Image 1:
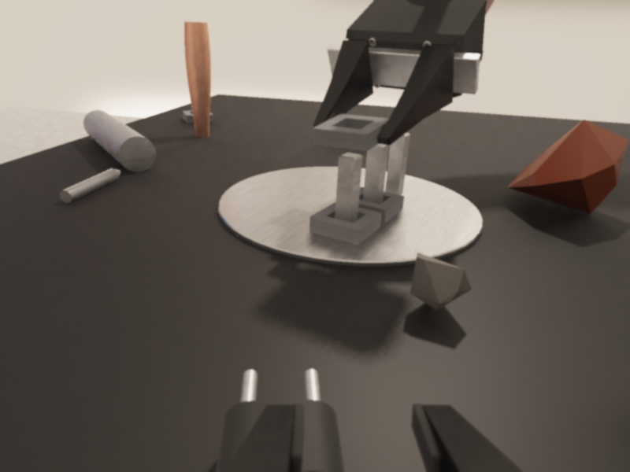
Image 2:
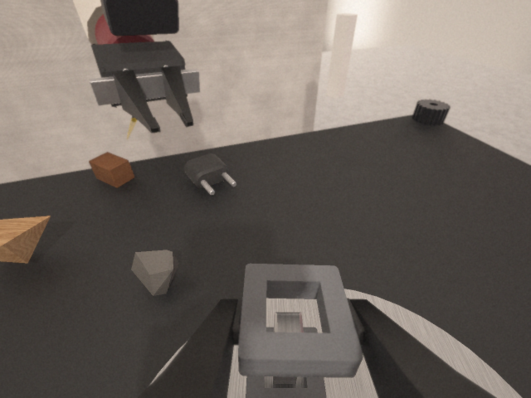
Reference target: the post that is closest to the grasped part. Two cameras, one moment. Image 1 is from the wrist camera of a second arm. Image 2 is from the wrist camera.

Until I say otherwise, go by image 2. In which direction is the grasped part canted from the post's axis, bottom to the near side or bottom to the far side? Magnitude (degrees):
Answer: 7° to the near side
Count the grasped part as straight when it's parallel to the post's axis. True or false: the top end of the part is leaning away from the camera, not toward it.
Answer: True
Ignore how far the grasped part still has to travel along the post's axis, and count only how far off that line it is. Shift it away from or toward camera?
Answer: Away
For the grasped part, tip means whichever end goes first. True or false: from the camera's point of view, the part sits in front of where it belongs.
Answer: True
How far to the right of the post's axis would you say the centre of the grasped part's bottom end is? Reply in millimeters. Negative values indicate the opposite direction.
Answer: 1.3
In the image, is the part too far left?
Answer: No
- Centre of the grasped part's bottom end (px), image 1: (353, 139)
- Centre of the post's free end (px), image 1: (350, 154)
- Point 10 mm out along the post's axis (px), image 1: (352, 136)
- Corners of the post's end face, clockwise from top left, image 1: (341, 155), (347, 152), (360, 154), (354, 157)
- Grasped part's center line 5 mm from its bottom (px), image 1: (353, 130)
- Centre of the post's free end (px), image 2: (288, 324)
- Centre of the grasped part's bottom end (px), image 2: (293, 322)
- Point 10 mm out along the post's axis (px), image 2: (290, 308)
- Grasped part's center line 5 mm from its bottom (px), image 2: (294, 312)
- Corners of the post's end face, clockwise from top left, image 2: (277, 313), (299, 313), (301, 335), (277, 335)
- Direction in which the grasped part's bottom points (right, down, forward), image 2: [-0.04, 0.84, 0.55]
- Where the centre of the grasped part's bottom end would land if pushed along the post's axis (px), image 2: (291, 333)
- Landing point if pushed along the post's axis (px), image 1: (352, 153)
